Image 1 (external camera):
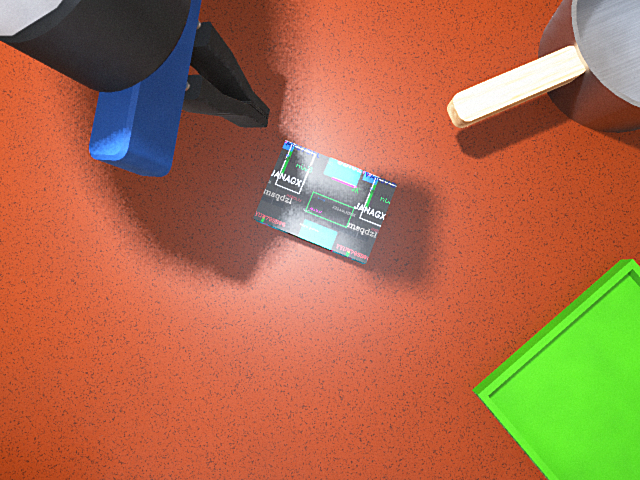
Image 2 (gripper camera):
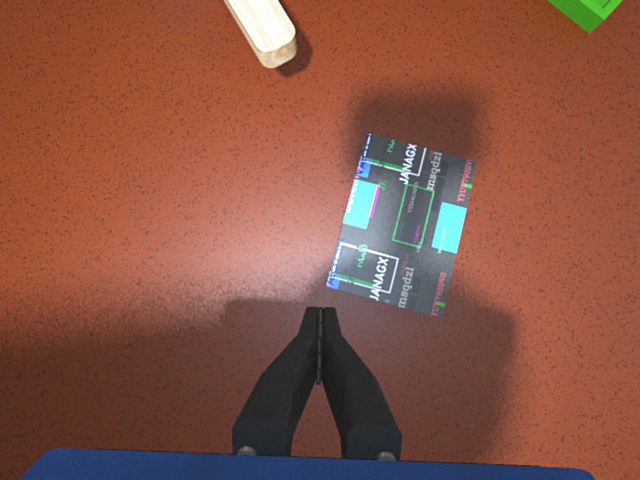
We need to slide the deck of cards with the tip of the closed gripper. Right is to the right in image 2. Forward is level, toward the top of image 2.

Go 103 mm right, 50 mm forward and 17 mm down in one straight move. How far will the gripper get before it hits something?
All the way
